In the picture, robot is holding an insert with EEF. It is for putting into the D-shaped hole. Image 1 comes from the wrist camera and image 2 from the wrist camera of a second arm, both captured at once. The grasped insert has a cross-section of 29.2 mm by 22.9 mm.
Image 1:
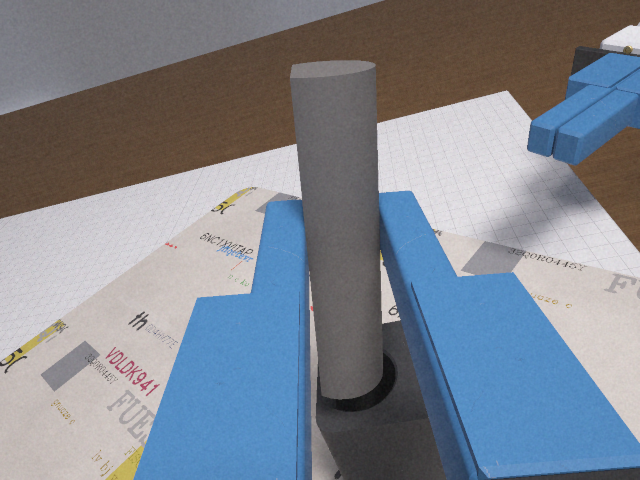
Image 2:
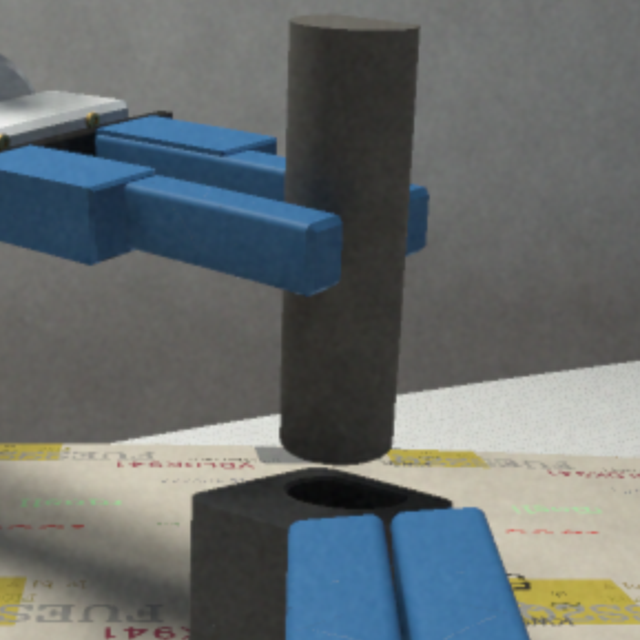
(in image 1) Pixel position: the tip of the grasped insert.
[343, 369]
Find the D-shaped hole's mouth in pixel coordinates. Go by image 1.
[357, 375]
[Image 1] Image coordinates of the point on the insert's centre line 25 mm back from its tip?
[339, 313]
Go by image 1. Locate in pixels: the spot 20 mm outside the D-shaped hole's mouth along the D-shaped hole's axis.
[344, 341]
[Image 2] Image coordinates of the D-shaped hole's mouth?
[346, 491]
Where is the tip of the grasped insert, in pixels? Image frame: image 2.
[336, 439]
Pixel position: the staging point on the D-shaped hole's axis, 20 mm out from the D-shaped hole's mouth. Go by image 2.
[350, 414]
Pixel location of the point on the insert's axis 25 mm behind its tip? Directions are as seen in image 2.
[340, 349]
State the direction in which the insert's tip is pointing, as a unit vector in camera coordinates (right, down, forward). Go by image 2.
[-0.04, 0.82, 0.57]
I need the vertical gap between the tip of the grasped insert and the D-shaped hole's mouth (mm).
12.2 mm
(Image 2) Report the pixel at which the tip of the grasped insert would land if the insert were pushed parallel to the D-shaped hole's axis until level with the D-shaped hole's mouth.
[333, 485]
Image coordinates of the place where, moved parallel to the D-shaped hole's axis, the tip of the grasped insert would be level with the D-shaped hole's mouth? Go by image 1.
[351, 390]
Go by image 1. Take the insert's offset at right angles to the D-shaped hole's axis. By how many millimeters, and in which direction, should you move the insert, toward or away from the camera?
5.4 mm away from the camera
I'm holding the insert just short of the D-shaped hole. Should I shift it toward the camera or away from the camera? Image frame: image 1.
I should shift it away from the camera.
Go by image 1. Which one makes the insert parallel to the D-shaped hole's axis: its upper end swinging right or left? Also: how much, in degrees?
left, 13 deg
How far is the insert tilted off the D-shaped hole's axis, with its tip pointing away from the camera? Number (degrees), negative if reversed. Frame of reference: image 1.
-5
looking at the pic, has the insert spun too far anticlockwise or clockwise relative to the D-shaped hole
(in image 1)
anticlockwise
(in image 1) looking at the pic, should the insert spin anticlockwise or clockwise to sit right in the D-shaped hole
clockwise
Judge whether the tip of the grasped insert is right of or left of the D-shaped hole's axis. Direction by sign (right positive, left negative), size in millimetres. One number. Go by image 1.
-4.0
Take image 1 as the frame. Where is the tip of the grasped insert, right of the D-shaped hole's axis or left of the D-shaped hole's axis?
left
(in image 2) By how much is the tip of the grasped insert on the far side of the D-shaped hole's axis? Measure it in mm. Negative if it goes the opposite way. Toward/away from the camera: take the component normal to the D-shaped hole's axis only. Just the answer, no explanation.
5.9
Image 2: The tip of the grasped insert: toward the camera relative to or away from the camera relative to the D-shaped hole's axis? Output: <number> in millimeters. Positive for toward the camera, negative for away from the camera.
-5.9
